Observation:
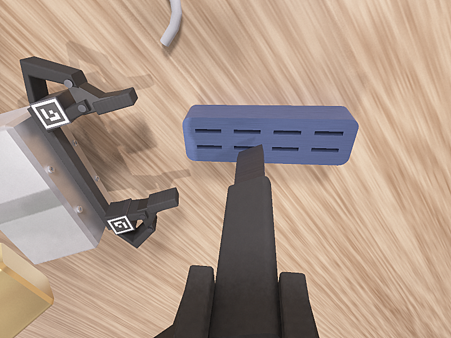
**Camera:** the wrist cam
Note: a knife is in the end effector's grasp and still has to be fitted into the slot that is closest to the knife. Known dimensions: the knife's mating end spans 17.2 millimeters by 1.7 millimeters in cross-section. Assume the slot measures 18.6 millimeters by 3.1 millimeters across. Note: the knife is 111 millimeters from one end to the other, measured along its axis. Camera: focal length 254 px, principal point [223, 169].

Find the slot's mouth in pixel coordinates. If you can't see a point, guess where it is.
[247, 131]
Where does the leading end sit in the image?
[250, 148]
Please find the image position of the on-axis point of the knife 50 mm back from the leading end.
[248, 203]
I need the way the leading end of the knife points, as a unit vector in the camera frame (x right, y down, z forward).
[0.10, -0.59, 0.80]
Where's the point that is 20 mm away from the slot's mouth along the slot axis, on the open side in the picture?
[246, 146]
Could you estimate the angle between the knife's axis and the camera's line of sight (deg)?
31.7°
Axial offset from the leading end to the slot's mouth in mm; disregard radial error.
19 mm
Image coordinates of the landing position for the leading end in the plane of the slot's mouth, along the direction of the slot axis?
[250, 134]
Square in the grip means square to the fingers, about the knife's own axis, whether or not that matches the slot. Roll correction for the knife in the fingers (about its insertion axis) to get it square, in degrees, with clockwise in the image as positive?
23.9°
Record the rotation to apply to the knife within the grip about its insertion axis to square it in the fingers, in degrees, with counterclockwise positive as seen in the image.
-23.9°
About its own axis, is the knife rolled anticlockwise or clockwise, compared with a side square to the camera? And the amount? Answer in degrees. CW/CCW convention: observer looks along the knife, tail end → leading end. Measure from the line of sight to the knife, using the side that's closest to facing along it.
anticlockwise, 23.9°
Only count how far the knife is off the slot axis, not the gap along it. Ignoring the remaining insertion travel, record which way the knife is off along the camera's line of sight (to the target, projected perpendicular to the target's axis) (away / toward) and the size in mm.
Away, 2 mm
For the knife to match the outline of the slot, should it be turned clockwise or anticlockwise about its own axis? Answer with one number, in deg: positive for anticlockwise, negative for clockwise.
-23.9
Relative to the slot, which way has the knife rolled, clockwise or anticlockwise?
anticlockwise
